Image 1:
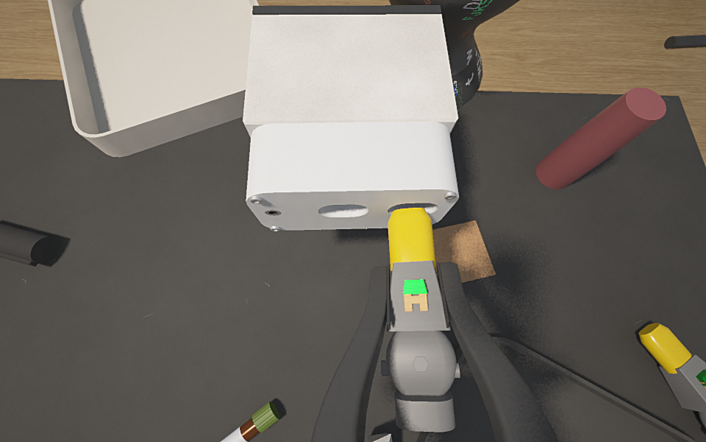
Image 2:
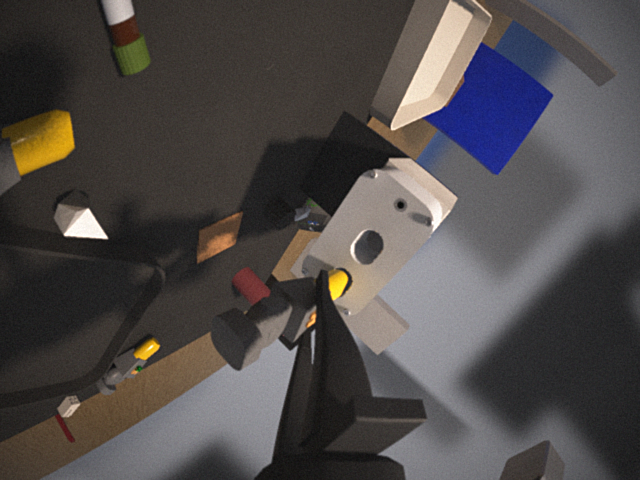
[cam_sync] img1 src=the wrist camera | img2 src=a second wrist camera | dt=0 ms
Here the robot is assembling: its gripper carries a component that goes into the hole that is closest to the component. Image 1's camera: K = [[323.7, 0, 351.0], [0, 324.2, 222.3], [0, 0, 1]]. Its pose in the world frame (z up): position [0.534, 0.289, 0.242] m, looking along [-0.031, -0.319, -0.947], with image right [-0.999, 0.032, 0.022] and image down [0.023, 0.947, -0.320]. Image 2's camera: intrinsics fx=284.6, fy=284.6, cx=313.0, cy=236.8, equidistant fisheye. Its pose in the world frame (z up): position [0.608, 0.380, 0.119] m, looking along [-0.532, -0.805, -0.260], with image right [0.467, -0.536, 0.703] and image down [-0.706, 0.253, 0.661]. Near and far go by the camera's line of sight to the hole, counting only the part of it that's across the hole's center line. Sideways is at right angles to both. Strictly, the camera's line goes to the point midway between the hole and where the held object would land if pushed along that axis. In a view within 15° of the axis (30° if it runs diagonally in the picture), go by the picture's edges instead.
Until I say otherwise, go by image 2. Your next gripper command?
Tilt the component's back end 5° toward the bottom of the picture, pivoting on its tip. Roll it 12° clockwise, as seen from its back end. Shift the component 2.0 mm further from the camera. Then guide it straight in.
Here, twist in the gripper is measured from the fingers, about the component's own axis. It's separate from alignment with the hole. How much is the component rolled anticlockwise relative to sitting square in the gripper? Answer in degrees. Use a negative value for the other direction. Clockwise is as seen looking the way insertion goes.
0
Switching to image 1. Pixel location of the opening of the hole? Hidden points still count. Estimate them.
[412, 209]
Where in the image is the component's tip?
[408, 211]
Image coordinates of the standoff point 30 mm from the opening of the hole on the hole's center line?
[419, 274]
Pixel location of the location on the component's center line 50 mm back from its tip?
[417, 324]
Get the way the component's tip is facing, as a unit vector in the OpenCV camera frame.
[-0.04, -0.97, 0.23]
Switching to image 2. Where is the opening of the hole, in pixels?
[338, 282]
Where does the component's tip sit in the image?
[339, 281]
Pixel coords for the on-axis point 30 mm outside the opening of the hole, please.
[312, 303]
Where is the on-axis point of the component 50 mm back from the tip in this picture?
[285, 312]
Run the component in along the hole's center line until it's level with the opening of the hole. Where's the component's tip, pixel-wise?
[339, 280]
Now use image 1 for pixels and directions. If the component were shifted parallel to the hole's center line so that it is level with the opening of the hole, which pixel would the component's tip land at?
[408, 209]
